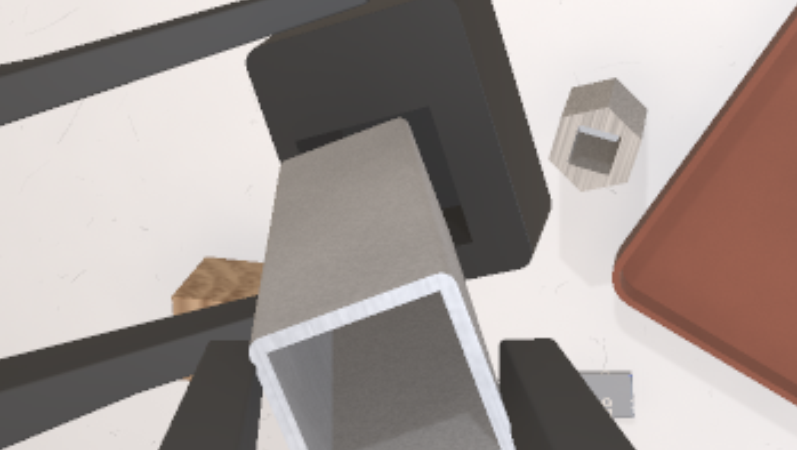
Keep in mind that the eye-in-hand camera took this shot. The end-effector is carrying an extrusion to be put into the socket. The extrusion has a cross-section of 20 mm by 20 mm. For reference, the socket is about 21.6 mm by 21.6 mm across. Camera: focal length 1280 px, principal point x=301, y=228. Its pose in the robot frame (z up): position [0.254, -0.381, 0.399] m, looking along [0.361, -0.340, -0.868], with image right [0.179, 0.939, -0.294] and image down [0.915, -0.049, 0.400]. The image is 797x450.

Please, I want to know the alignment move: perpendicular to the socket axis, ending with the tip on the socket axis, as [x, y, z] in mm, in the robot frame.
[-0.2, 1.9, 0.0]
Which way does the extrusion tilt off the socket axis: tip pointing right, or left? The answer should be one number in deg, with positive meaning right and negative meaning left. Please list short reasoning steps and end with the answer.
Tip at x=364, y=201
50 mm back along its center line: x=376, y=316
If it were straight, that would be at x=248, y=353
The difference has a component of 123.1 px right
At about 8.68 px/mm, that's 123.1 / 8.68 = 14.2 mm
Its rear end leans asin(14.2 / 50) = 16° that way, so its tip points left
So: -16
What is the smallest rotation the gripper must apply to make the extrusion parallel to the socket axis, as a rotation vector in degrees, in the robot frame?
[17, 3, 1]
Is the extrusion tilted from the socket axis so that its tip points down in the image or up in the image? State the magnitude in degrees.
6° down
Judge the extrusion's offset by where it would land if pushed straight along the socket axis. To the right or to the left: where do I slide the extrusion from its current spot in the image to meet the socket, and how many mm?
To the right, 1.9 mm
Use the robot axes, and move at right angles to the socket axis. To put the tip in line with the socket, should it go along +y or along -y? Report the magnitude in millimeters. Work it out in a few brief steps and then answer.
Move right ≈ 1.9 mm, along [0.17, 0.98, 0.01]
Move down in the image ≈ -0.6 mm, along [0.98, -0.17, 0.04]
y: 1.9 × 0.98 + -0.6 × -0.17 = 2.0 mm
So: 2.0 mm +y
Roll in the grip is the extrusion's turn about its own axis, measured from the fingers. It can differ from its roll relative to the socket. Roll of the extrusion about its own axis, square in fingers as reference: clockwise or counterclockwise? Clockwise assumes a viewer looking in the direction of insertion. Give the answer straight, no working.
counterclockwise
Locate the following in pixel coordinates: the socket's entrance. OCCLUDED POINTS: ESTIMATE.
x=383, y=191
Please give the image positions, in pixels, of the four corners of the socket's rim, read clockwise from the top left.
x=294, y=141, x=429, y=105, x=472, y=242, x=340, y=270
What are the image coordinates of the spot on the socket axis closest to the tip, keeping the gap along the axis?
x=377, y=199
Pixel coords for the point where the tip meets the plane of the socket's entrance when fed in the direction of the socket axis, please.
x=371, y=193
